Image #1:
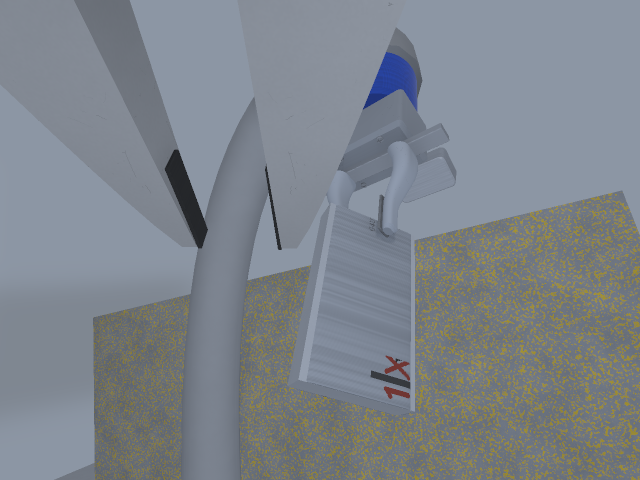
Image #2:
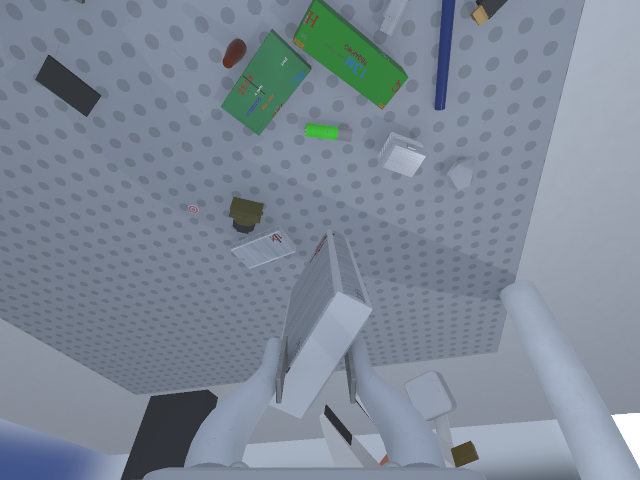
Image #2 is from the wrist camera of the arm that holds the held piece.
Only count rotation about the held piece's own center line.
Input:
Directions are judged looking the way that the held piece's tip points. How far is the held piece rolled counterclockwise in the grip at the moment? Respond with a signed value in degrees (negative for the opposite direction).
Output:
-28.5
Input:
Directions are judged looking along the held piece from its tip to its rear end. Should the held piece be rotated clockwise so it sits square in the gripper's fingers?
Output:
Yes
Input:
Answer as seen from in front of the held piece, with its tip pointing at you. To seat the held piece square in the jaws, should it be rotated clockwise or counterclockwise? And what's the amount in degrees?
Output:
Clockwise, 28.5°
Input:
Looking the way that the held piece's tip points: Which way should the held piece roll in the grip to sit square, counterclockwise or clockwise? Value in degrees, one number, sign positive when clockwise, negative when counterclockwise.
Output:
-28.5
